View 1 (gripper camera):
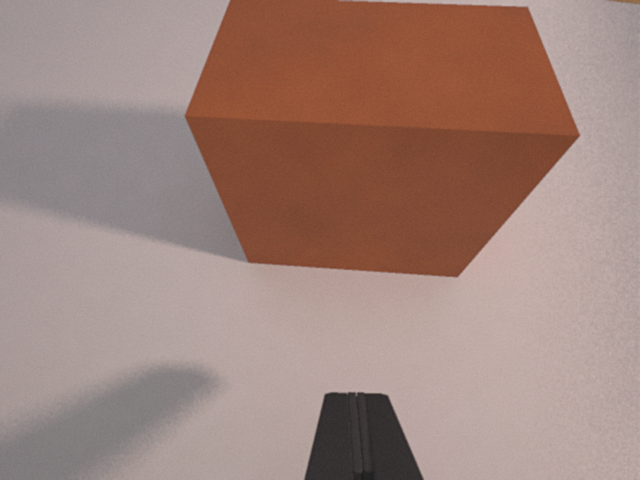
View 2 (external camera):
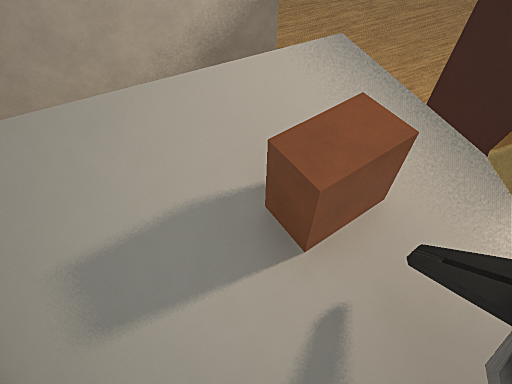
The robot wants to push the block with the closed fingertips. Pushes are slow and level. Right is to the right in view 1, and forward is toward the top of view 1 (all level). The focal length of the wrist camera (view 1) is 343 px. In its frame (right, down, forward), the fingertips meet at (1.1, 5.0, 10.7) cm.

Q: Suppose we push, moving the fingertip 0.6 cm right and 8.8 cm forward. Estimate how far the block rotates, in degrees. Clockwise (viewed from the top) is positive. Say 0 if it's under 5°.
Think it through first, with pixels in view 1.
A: The push goes from (355, 399) to (359, 178).
In view 1, it goes mostly up.
The center of mass is at (362, 158). Projected to the push's height, it's at (360, 169).
The push's line passes through the center of mass.
Pushing up, through the center of mass, slides it with almost no turn.
Answer: 0

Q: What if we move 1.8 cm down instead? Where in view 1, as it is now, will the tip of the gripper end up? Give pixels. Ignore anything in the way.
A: (351, 404)

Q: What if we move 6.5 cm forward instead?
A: (346, 222)

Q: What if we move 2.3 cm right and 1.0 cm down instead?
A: (420, 402)

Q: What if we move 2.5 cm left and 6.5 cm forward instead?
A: (285, 222)
